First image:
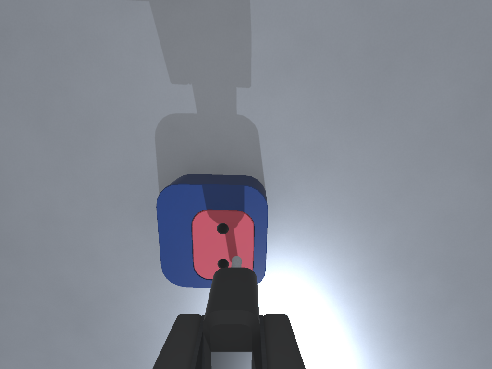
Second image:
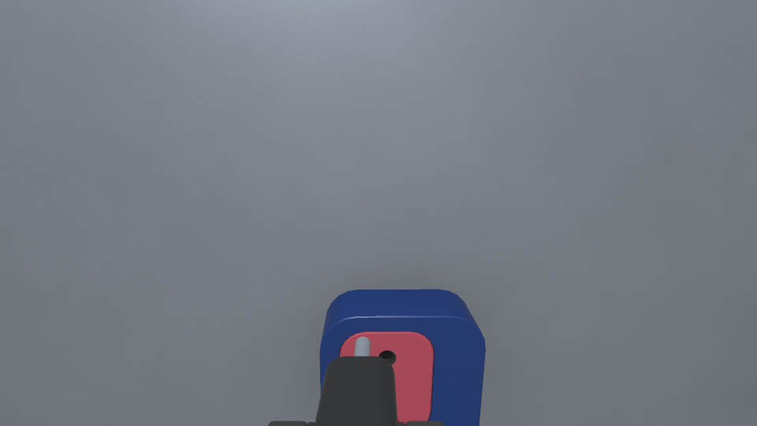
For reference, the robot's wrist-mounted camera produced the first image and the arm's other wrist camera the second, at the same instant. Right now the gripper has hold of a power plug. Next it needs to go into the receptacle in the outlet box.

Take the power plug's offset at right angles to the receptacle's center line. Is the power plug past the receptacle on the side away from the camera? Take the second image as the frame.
No

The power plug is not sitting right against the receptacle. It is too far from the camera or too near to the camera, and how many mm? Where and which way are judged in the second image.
Too near to the camera, by 11.4 mm.

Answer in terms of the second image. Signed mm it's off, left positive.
7.0 mm

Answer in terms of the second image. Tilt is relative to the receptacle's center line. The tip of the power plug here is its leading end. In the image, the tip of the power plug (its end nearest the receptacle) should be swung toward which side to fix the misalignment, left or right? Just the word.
left
